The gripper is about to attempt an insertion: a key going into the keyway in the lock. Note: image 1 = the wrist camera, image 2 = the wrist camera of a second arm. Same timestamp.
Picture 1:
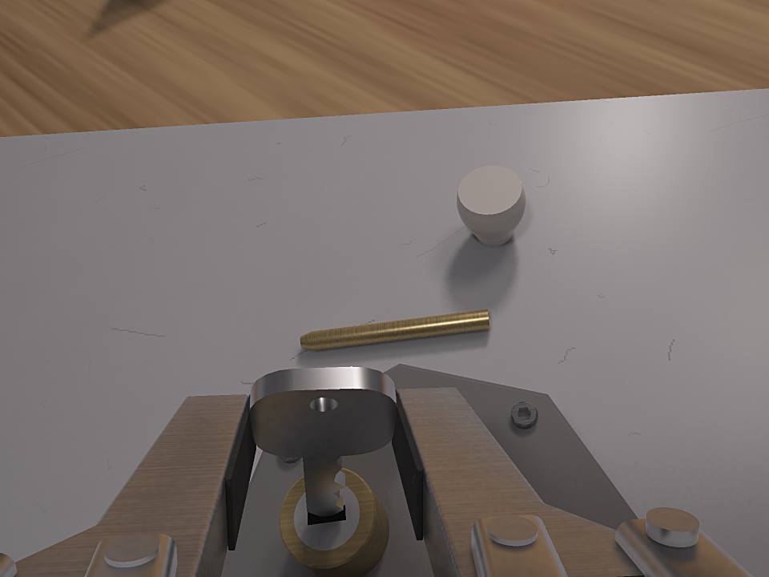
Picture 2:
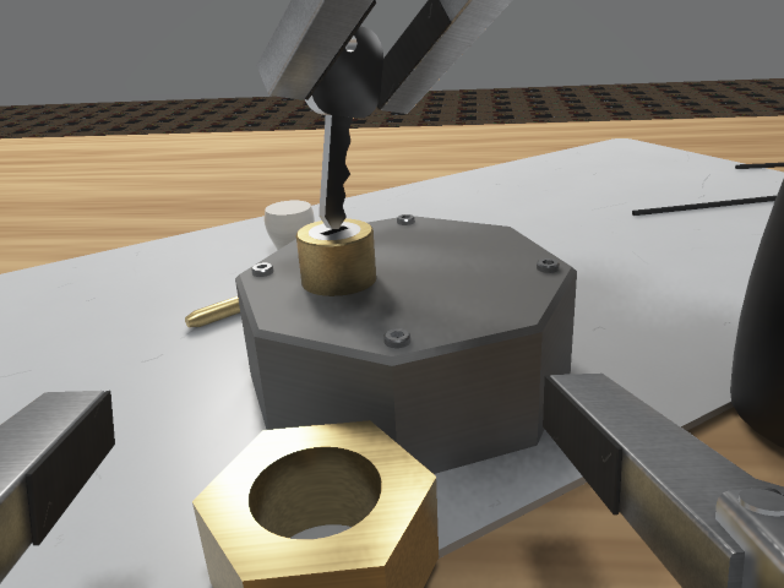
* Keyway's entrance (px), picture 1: x=326, y=515
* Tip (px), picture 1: x=326, y=510
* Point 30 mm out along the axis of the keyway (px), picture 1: x=277, y=465
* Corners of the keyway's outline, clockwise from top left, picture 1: x=307, y=510, x=345, y=504, x=346, y=520, x=307, y=525
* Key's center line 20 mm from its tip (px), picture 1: x=325, y=466
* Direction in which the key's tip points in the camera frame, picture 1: [-0.06, 0.62, 0.78]
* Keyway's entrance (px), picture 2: x=334, y=230
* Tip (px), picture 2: x=332, y=228
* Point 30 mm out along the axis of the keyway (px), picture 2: x=323, y=111
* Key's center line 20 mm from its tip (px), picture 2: x=338, y=148
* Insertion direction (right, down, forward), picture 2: [0.05, 0.91, 0.42]
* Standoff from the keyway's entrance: 0.5 mm
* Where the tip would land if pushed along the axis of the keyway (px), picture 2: x=332, y=230
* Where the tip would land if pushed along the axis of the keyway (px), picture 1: x=326, y=510
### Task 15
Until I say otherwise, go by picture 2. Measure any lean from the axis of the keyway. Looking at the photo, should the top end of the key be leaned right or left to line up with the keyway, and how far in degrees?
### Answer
Left, 9.4°
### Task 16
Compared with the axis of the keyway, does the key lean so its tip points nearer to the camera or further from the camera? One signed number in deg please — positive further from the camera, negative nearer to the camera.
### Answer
-12.4
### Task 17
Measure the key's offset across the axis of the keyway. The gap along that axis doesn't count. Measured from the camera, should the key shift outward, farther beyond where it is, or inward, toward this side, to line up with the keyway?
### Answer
Inward
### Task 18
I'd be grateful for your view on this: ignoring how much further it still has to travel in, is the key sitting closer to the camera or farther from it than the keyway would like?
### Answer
farther
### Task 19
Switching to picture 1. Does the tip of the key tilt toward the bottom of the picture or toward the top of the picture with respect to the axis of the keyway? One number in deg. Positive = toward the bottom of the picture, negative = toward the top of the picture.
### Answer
5.7
